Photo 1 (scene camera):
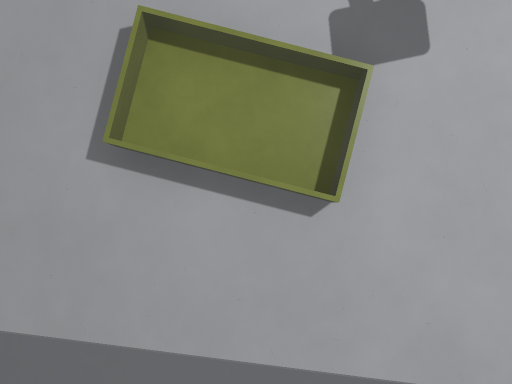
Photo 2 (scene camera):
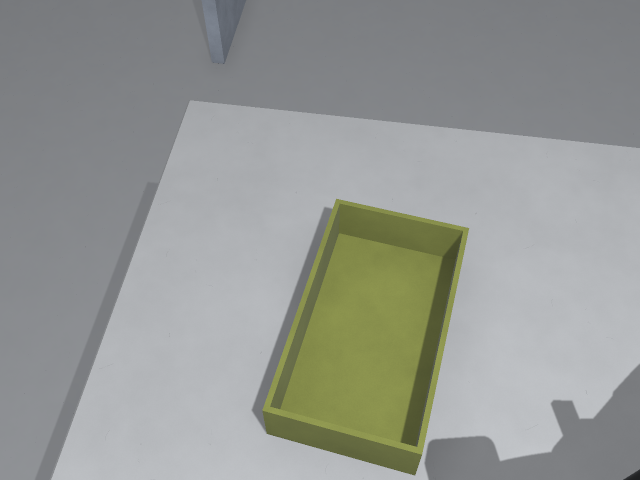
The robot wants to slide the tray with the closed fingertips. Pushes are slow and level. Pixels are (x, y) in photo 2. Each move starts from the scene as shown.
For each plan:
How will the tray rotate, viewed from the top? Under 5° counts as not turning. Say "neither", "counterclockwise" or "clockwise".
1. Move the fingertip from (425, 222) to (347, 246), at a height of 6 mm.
counterclockwise
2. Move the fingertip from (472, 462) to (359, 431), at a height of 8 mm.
clockwise
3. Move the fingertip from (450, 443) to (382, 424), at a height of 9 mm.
clockwise
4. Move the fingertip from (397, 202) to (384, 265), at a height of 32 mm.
neither
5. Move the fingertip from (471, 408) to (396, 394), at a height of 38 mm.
clockwise
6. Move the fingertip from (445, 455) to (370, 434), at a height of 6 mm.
clockwise
